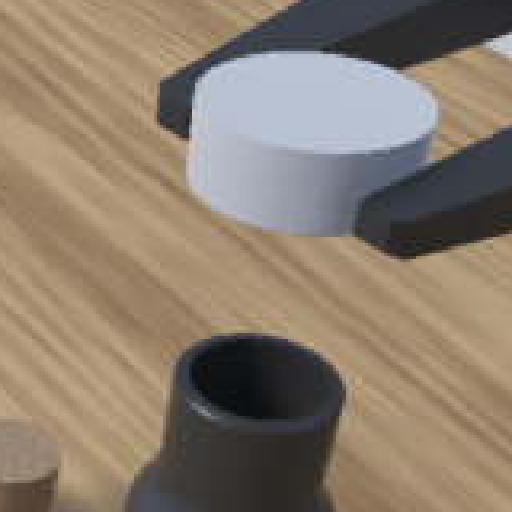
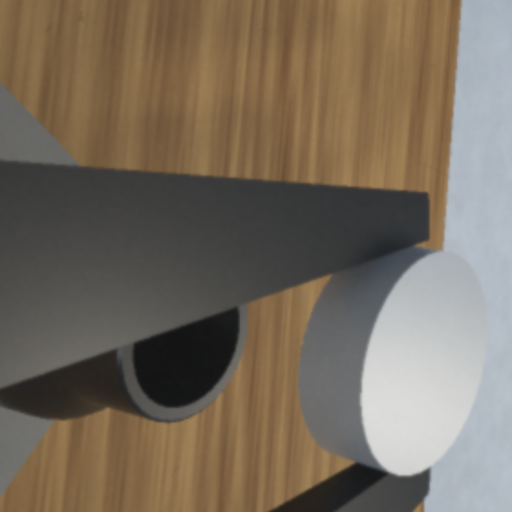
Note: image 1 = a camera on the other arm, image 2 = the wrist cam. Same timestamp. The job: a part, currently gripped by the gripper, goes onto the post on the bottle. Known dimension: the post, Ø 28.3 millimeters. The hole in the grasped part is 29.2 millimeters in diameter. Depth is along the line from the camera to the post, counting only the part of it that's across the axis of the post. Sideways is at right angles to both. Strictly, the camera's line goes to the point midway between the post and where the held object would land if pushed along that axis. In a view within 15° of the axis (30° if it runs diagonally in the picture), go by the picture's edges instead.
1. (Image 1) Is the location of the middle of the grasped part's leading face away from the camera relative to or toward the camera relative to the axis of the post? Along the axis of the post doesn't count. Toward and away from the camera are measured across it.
toward
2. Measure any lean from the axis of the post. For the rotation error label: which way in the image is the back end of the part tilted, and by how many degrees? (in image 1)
Left, 2°
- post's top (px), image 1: (259, 379)
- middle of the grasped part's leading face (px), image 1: (301, 181)
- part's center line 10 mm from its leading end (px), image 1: (313, 112)
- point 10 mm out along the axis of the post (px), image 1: (271, 325)
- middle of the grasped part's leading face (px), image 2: (369, 346)
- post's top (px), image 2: (189, 338)
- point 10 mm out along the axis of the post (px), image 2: (229, 347)
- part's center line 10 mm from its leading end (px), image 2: (420, 358)
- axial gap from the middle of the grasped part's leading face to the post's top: 37 mm
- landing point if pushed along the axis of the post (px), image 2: (207, 314)
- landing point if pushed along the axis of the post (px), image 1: (256, 396)
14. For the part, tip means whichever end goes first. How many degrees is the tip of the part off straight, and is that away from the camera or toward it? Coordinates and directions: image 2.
2°, toward the camera
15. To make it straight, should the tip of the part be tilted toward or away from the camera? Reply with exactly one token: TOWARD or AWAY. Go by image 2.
AWAY
